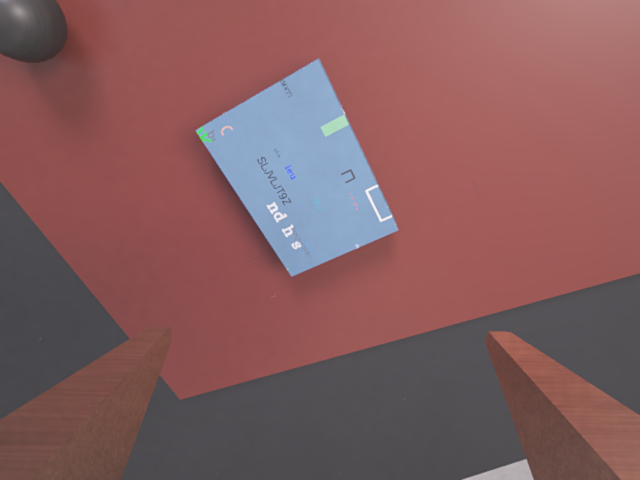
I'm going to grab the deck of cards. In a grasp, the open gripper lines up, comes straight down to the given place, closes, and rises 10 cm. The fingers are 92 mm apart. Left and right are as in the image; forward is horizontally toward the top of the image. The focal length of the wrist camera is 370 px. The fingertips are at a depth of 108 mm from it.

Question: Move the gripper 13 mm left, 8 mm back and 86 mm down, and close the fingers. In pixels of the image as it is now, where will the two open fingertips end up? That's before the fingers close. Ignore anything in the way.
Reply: [213, 228] and [394, 230]

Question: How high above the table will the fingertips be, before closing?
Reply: 7 mm

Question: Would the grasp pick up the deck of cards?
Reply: No
